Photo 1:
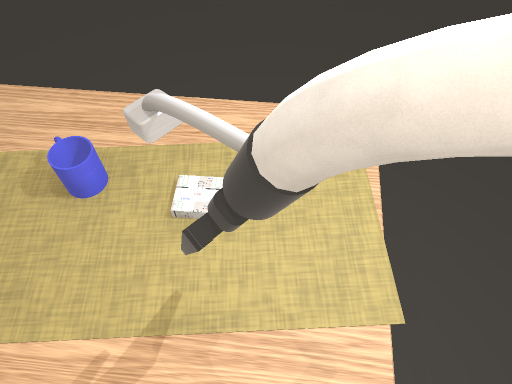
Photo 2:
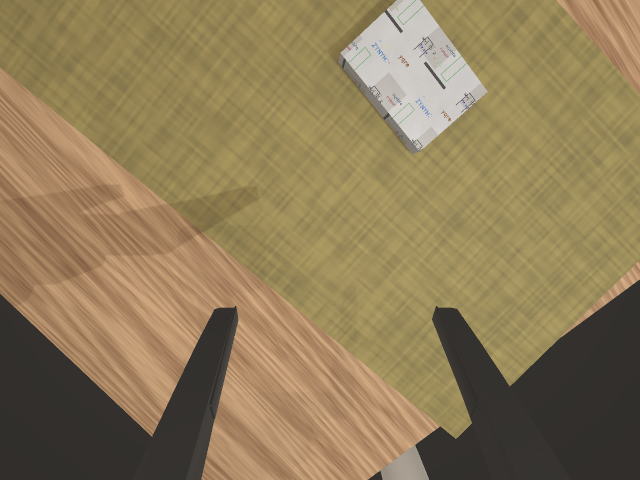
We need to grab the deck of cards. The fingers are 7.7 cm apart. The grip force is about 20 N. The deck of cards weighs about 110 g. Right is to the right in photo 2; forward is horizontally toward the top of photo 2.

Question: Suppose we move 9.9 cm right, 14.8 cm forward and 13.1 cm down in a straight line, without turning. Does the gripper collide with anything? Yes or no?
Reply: No
